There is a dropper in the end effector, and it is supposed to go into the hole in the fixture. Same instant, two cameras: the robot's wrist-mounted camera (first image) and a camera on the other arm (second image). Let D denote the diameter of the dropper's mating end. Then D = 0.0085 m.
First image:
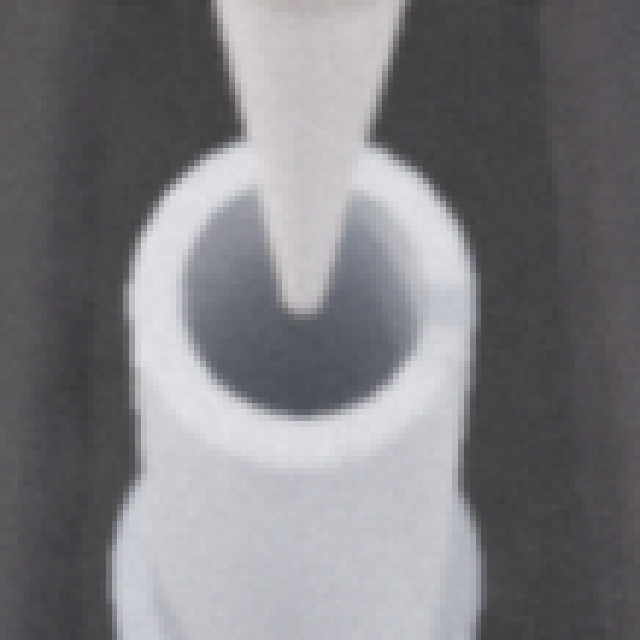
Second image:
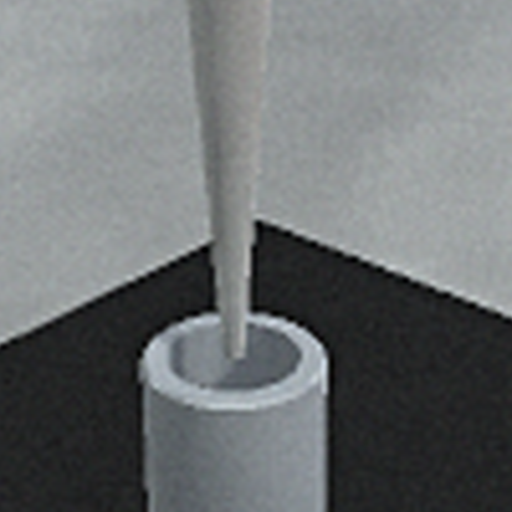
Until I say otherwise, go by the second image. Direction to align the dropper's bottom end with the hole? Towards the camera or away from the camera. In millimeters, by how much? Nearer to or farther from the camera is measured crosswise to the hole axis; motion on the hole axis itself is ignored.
0.0 mm
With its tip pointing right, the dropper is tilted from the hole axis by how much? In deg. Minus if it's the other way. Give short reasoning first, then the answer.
Tip at (233, 354)
20 mm back along its center line: (229, 136)
If it were straight, that would be at (229, 136)
The difference has a component of 0.0 px left
At about 12.65 px/mm, that's 0.0 / 12.65 = 0.0 mm
Its back end leans asin(0.0 / 20) = 0° that way
=> 0
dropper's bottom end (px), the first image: (303, 294)
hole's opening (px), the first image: (303, 295)
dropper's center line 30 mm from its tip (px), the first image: (308, 48)
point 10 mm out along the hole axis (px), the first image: (304, 219)
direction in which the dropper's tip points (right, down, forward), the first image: [0.00, 0.54, 0.84]
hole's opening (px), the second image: (233, 355)
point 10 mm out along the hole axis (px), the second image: (231, 250)
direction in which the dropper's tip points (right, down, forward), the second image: [0.02, 0.89, 0.45]
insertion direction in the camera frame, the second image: [0.02, 0.89, 0.45]
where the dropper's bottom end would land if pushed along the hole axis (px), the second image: (233, 355)
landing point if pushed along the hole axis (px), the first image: (303, 295)
